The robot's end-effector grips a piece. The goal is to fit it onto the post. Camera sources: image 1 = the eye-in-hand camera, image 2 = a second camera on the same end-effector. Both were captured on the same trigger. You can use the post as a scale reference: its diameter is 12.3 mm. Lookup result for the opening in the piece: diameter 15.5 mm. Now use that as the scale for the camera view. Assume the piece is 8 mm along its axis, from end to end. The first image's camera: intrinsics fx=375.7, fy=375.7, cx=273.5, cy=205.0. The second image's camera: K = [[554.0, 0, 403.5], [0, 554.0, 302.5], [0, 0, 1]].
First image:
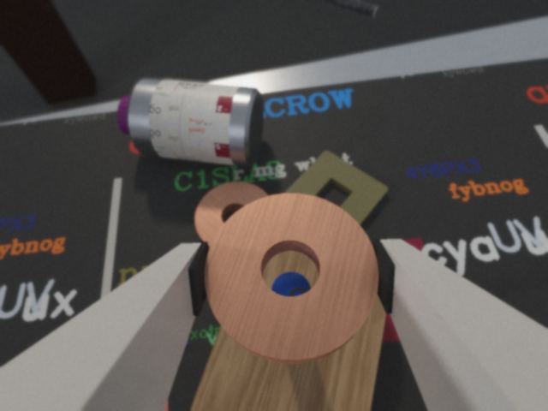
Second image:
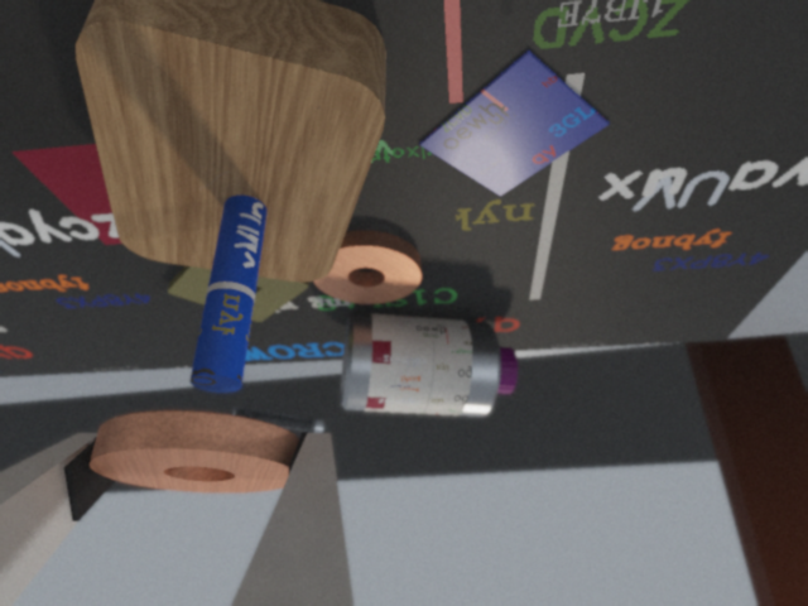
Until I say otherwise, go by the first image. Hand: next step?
It's lined up and straight, so guide it straight on.
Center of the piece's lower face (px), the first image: (290, 276)
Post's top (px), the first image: (291, 290)
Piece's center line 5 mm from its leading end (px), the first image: (290, 270)
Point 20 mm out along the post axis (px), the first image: (290, 268)
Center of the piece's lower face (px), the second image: (205, 440)
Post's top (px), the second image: (216, 384)
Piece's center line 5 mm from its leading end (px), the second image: (202, 462)
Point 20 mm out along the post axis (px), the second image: (202, 466)
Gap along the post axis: 14.2 mm
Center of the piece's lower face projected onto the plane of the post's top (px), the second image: (215, 383)
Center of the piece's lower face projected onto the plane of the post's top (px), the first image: (291, 291)
